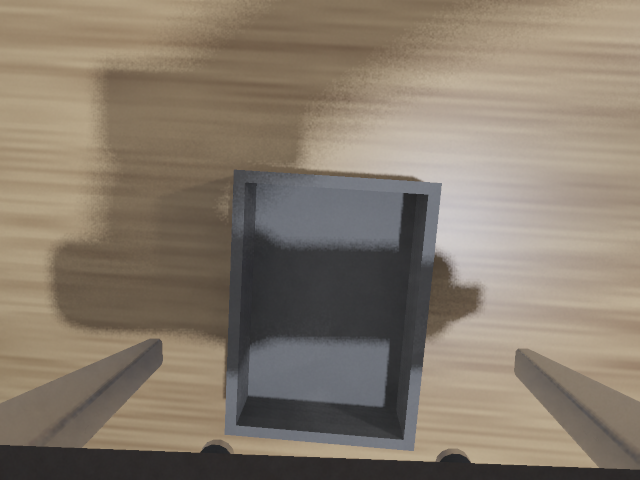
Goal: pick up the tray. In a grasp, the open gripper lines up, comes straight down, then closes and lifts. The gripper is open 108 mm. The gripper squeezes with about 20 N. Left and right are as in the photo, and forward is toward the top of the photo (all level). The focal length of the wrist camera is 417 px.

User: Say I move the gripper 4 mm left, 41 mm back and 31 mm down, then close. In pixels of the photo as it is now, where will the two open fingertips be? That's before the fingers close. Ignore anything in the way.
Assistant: (190, 417) and (464, 427)

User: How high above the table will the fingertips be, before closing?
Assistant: 9 mm

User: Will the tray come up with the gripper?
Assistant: Yes.

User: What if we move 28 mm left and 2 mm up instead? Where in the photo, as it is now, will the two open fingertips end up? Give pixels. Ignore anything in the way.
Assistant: (68, 352) and (421, 362)

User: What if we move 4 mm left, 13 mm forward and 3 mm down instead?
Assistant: (151, 308) and (497, 316)

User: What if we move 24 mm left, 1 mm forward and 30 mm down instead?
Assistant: (133, 315) and (416, 322)
